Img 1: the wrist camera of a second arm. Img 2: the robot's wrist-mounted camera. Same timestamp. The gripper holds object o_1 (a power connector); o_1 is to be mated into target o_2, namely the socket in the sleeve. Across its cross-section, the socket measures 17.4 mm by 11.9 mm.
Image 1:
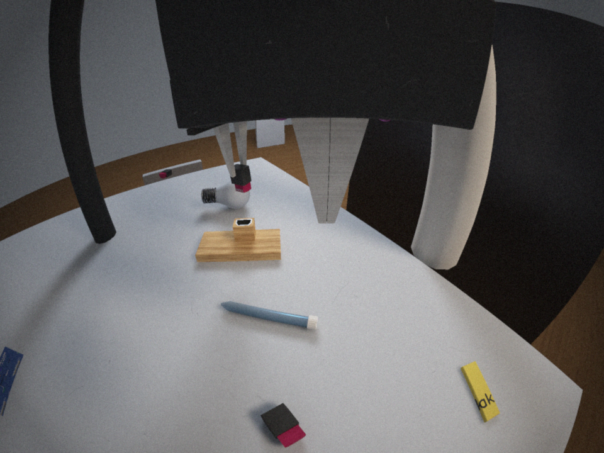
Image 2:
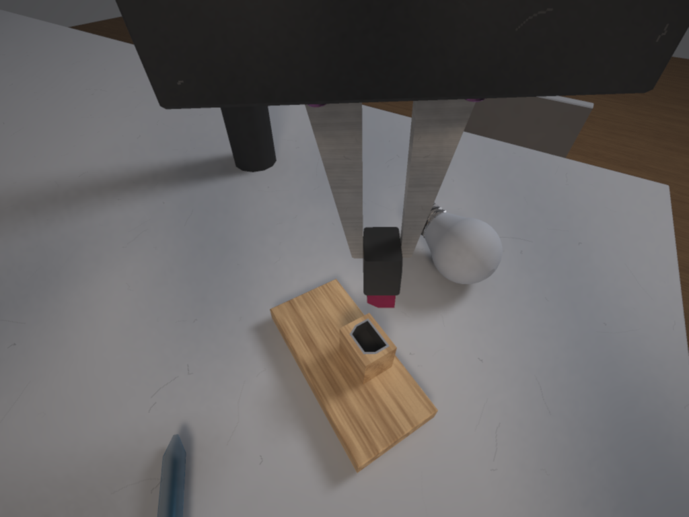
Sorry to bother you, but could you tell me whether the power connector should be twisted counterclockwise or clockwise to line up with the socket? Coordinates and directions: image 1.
Counterclockwise
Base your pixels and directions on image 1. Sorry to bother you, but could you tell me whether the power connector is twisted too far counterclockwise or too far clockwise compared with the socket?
Clockwise
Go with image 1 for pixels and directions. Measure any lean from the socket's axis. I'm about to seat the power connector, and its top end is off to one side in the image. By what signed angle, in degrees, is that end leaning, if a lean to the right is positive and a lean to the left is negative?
-3°
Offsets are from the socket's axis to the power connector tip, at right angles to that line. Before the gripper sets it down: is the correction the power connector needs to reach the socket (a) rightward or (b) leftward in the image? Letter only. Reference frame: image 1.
b
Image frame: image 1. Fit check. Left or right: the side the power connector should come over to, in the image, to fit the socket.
Left
